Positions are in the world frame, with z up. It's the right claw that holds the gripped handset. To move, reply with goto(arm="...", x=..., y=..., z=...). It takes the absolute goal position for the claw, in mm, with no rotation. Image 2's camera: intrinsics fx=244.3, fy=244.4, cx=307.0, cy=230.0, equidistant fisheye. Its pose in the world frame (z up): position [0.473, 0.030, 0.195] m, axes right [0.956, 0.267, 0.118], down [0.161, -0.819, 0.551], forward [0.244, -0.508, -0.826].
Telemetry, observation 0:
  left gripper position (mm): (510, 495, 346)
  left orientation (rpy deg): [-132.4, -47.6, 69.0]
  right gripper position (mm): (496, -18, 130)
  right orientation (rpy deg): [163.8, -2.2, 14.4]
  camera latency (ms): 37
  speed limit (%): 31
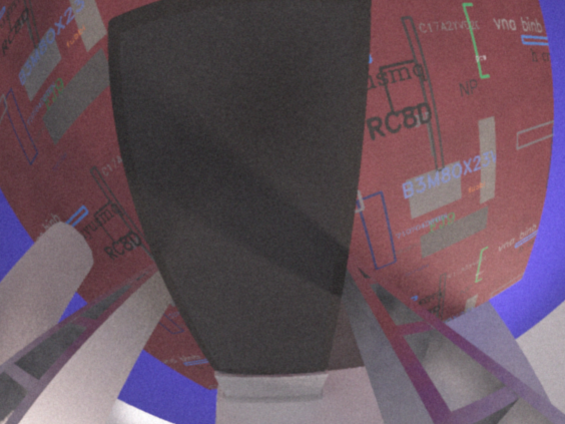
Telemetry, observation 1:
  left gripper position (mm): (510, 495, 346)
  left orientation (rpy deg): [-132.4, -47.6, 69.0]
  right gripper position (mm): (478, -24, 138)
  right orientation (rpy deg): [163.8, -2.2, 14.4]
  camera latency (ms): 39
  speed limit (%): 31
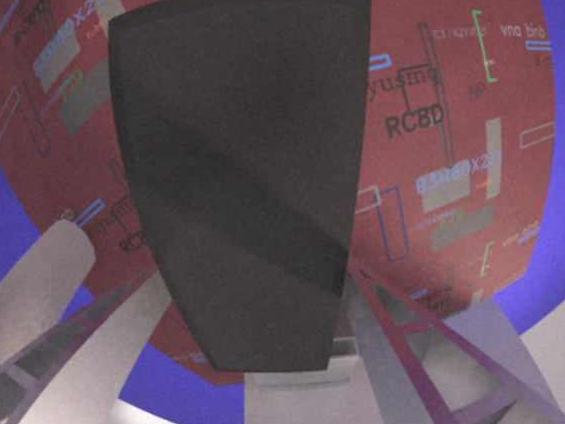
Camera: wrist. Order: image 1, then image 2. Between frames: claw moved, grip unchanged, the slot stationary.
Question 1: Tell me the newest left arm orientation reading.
[-132.4, -47.6, 69.0]
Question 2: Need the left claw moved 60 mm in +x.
goto(arm="left", x=570, y=495, z=346)
